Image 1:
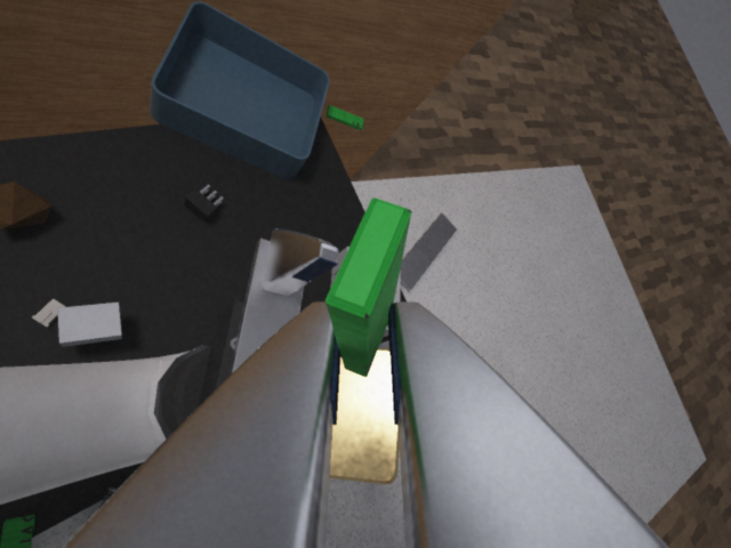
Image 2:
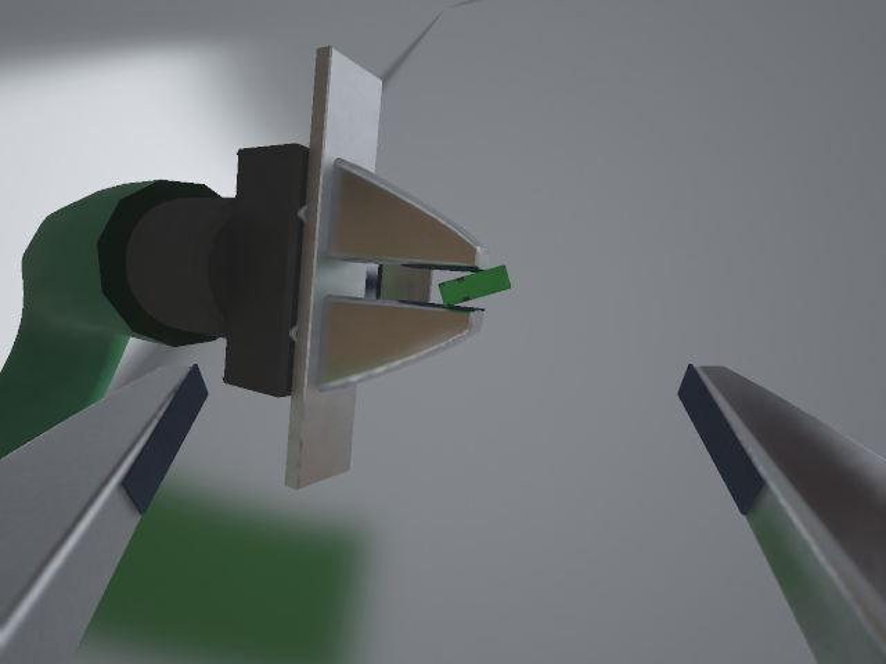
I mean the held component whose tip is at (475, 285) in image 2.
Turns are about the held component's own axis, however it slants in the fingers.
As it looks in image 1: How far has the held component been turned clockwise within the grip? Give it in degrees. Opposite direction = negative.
21.6

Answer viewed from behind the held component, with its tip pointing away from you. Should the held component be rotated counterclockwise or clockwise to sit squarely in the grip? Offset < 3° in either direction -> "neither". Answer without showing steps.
Counterclockwise

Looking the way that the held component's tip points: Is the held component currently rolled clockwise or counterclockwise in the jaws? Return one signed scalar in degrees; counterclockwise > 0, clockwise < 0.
-21.6

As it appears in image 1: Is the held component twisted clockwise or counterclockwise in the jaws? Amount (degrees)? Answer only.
Clockwise, 21.6°

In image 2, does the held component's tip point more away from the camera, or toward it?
Toward
